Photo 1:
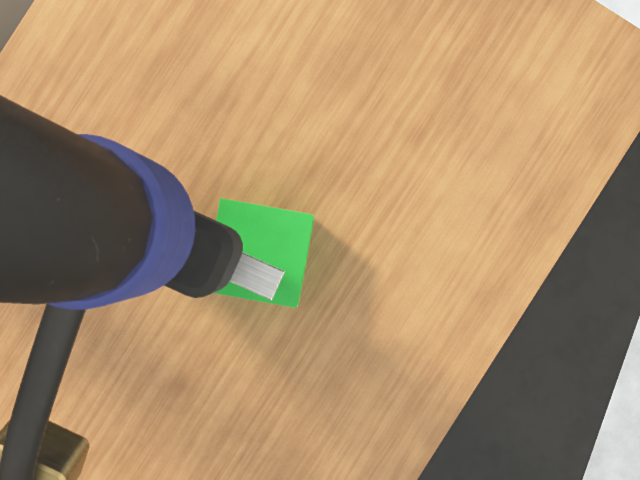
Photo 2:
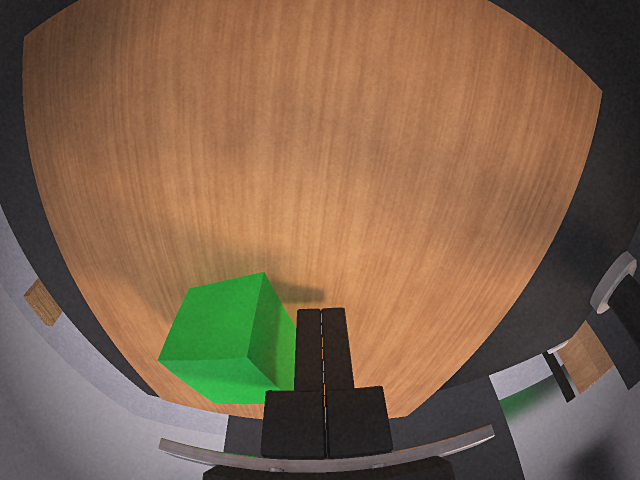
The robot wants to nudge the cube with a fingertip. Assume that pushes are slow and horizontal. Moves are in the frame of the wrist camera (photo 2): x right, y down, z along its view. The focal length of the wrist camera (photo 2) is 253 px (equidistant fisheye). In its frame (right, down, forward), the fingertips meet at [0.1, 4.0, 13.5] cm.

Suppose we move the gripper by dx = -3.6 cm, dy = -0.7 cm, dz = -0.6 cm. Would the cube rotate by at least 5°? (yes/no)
yes
